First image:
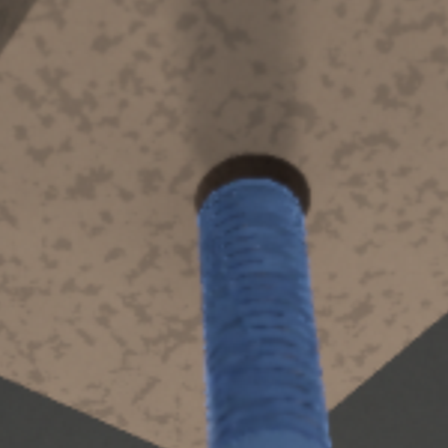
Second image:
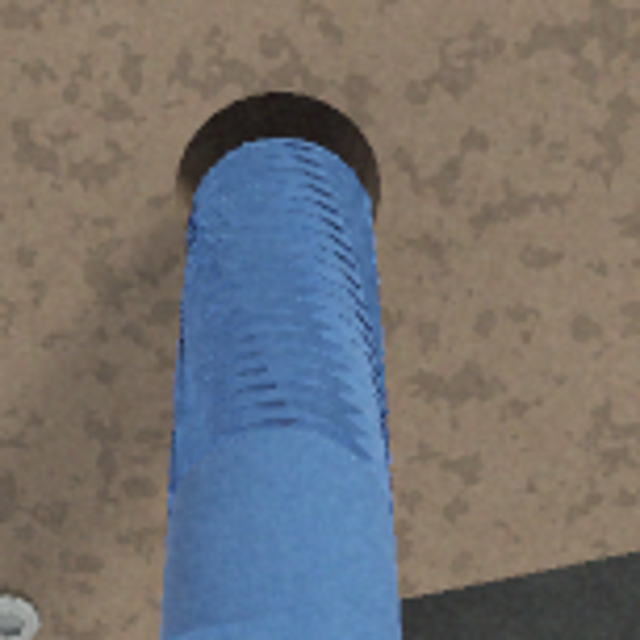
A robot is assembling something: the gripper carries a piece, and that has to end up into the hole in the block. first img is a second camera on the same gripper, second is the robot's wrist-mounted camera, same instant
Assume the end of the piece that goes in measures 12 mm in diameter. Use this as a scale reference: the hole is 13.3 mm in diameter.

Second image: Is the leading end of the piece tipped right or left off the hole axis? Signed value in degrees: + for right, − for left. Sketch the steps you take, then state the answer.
Leading end at (280, 222)
30 mm back along its center line: (280, 461)
If it were straight, that would be at (297, 457)
The difference has a component of 17.2 px left
At about 18.65 px/mm, that's 17.2 / 18.65 = 0.9 mm
Its tail end leans asin(0.9 / 30) = 2° that way, so its leading end points right
So: 2
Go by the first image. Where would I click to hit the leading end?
(250, 218)
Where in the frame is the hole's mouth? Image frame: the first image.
(252, 201)
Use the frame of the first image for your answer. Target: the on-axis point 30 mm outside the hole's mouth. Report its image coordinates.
(263, 399)
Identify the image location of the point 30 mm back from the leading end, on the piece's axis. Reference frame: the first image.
(266, 418)
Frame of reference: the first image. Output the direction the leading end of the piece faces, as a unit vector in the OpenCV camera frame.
[-0.03, -0.80, 0.60]
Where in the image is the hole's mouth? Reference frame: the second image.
(278, 191)
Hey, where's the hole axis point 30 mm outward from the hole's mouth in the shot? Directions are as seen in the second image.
(294, 416)
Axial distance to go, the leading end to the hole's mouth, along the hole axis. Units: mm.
3.5 mm
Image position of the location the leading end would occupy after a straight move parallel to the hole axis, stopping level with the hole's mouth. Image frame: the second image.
(278, 199)
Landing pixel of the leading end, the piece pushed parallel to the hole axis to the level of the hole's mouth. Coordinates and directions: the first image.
(249, 198)
